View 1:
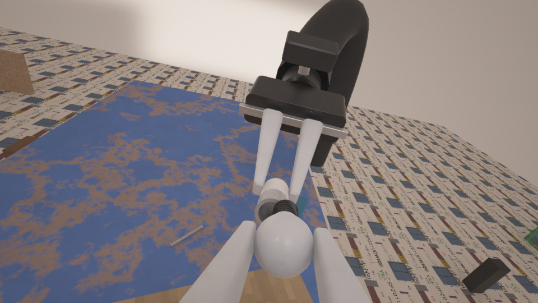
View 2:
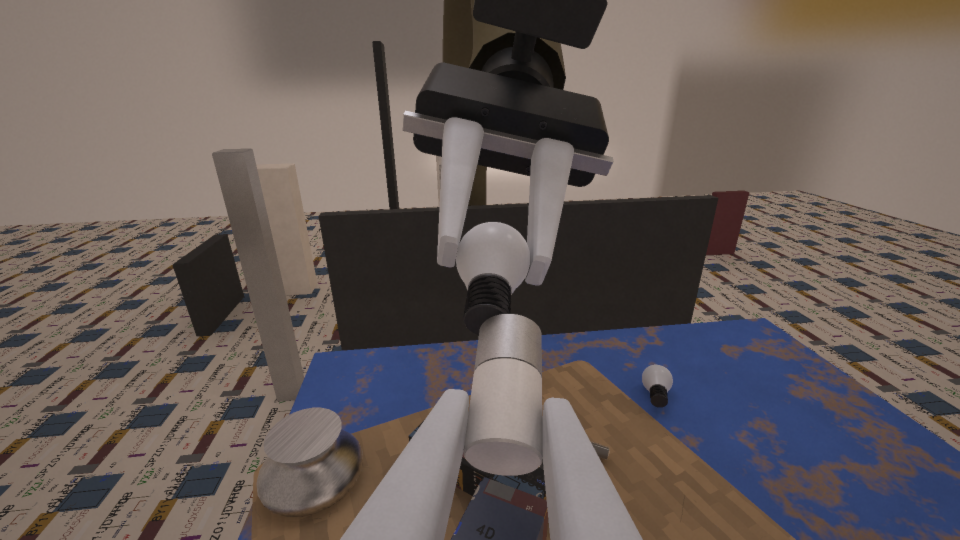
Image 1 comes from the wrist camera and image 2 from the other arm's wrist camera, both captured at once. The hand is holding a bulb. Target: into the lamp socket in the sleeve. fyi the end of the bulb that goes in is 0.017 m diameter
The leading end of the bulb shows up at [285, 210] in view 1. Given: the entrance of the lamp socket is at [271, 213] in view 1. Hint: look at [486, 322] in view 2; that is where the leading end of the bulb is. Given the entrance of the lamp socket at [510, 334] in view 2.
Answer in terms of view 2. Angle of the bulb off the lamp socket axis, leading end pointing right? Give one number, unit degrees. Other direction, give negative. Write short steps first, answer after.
Leading end at [486, 322]
50 mm back along its center line: [495, 240]
If it were straight, that would be at [496, 236]
The difference has a component of 1.3 px left
At about 2.25 px/mm, that's 1.3 / 2.25 = 0.6 mm
Its tail end leans asin(0.6 / 50) = 1° that way, so its leading end points right
Answer: +1

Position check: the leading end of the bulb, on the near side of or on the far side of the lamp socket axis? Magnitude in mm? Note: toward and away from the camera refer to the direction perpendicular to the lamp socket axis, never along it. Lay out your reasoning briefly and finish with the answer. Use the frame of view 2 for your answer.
View 2: leading end at [486, 322], lamp socket at [510, 334]
View 1: leading end at [285, 210], lamp socket at [271, 213]
Let g be the gap along the axis, d the offset away from view 2's camera, and s the offset to the right in view 2
s ≈ -8.9 mm
In view 2 it looks 3.8 mm out along the axis: 0.77 g - 0.63 d - 0.02 s = 3.8
In view 1 it looks -4.1 mm out along the axis: 0.45 g + 0.89 d - 0.02 s = -4.1
Solving: g = 0.5 mm, d = -5.1 mm
Answer: Near side, 5.1 mm

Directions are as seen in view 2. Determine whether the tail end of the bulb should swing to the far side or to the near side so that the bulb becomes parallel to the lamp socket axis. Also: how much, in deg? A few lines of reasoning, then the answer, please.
Leading end at [486, 322]
50 mm back along its center line: [495, 240]
If it were straight, that would be at [496, 236]
The difference has a component of 3.9 px to the far side
At about 1.79 px/mm, that's 3.9 / 1.79 = 2.2 mm
Its tail end leans asin(2.2 / 50) = 3° that way, so its leading end points to the near side
Answer: Near side, 3°

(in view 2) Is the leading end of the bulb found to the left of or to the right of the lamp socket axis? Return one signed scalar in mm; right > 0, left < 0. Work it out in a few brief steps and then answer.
Leading end at [486, 322], lamp socket at [510, 334]
Gap along the axis ≈ 0.5 mm
Pushed straight in, it lands at [486, 323]
Its miss has a component of 25.0 px left
Scale that way ≈ 2.81 px/mm
Offset = 25.0 / 2.81 = 8.9 mm
Answer: -8.9
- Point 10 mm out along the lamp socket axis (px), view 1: [269, 221]
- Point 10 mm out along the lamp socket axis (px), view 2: [511, 314]
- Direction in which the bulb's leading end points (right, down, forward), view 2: [-0.09, 0.63, -0.77]
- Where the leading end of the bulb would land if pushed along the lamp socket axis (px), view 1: [285, 210]
